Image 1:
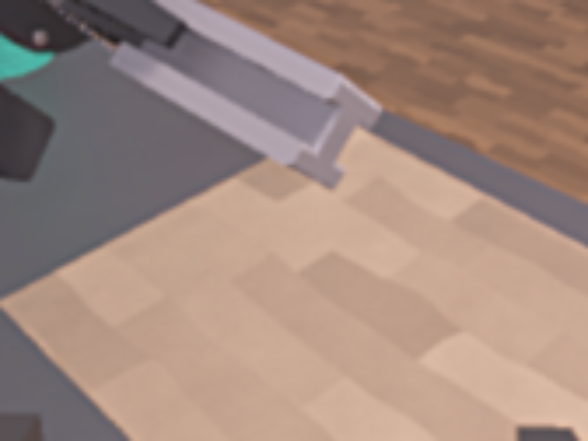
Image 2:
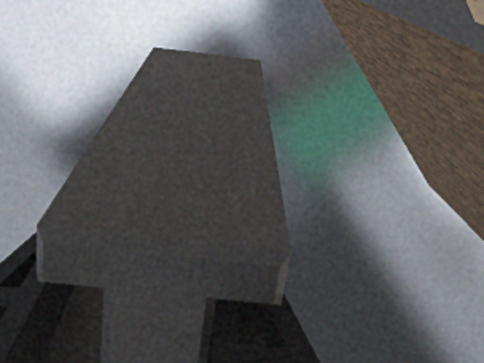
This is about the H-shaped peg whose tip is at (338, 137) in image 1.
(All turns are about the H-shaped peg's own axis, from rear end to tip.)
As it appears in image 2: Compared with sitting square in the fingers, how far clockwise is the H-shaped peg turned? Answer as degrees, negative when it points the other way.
5.2
